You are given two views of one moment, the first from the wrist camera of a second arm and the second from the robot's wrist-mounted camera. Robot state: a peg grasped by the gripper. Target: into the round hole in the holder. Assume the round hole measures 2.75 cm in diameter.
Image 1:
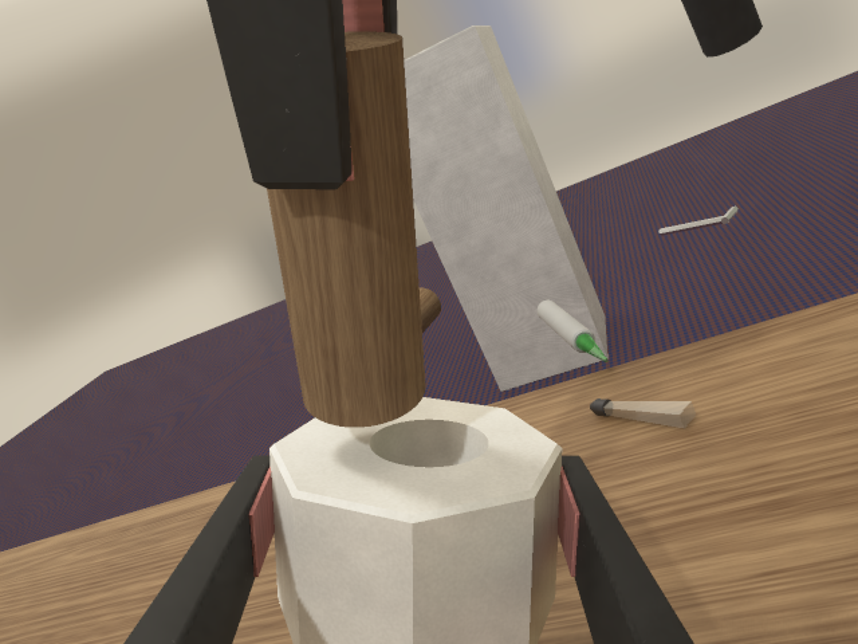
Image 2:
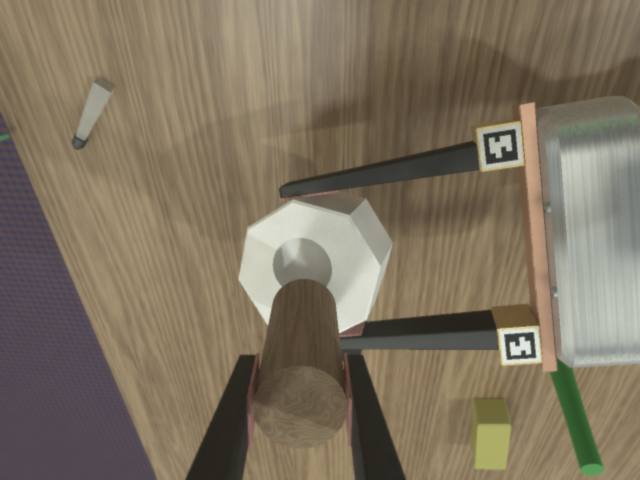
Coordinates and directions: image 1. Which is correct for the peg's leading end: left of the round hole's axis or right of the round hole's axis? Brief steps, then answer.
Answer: Tip at [364, 389], round hole at [429, 441]
Gap along the axis ≈ 13.4 mm
Pushed straight in, it lands at [365, 445]
Its miss has a component of 63.3 px left
Scale that way ≈ 4.39 px/mm
Offset = 63.3 / 4.39 = 14.4 mm
So: left
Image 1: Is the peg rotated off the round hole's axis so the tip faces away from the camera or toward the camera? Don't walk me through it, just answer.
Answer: away
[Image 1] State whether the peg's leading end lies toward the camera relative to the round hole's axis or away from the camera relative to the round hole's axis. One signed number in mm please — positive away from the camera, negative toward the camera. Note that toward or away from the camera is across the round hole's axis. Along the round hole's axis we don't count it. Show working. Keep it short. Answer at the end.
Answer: Image 1: tip at [364, 389], round hole at [429, 441]
Image 2: tip at [304, 309], round hole at [301, 267]
Let g be the gap along the axis, d the offset away from image 1's camera, and s the offset to the right in image 1
s ≈ -14.4 mm
In image 1 it looks 11.4 mm out along the axis: 0.92 g + 0.39 d + 0.02 s = 11.4
In image 2 it looks 12.8 mm across the axis (right is positive): -0.57 d - 0.82 s = 12.8
Solving: g = 13.4 mm, d = -1.7 mm
So: -1.7
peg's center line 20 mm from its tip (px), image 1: [355, 310]
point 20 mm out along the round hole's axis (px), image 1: [429, 357]
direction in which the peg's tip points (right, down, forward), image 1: [0.05, 0.87, 0.49]
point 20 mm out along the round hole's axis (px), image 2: [287, 282]
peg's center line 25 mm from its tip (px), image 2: [303, 335]
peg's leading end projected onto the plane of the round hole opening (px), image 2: [312, 297]
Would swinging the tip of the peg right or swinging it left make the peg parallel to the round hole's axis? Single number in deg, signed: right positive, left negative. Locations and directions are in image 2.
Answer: 16
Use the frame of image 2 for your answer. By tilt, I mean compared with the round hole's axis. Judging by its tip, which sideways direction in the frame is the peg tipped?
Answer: Left
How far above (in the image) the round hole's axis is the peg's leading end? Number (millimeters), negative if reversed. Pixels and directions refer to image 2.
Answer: -13.7
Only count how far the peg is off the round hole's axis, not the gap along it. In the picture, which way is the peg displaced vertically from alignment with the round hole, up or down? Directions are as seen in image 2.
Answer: Down
